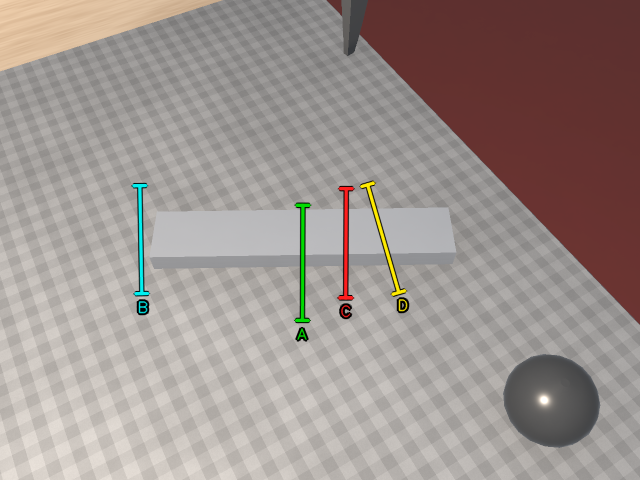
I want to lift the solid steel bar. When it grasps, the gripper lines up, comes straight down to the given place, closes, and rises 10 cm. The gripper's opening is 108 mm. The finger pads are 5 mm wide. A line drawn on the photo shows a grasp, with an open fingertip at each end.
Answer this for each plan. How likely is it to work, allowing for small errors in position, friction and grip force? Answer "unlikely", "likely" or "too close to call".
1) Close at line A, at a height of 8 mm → likely
